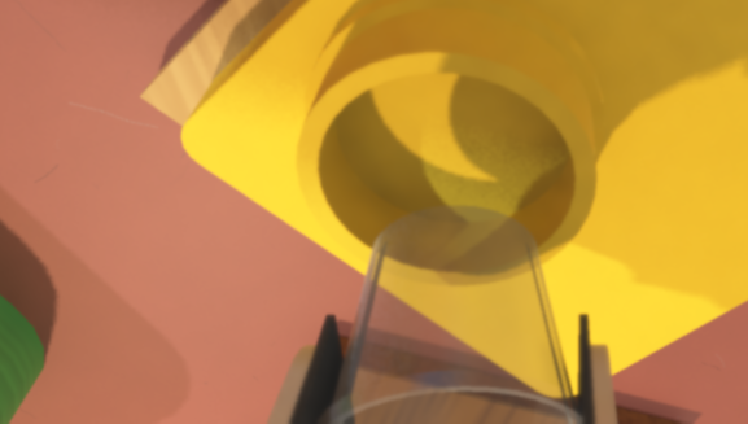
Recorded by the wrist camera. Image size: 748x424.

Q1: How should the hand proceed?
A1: Tilt the grasped cup's back end 6.2° left and 7.9° to the near side, pivoting on its leading end. Move the grasped cup 10.2 mm to the near side. Then guide it straight in.
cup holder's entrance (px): (447,181)
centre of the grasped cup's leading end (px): (455,258)
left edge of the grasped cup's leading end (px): (371,255)
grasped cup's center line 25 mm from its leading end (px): (455,416)
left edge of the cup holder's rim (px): (318,164)
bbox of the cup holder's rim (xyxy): [318, 73, 575, 271]
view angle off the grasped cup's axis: 53.8°
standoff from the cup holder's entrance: 5.6 mm
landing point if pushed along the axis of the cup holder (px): (458,233)
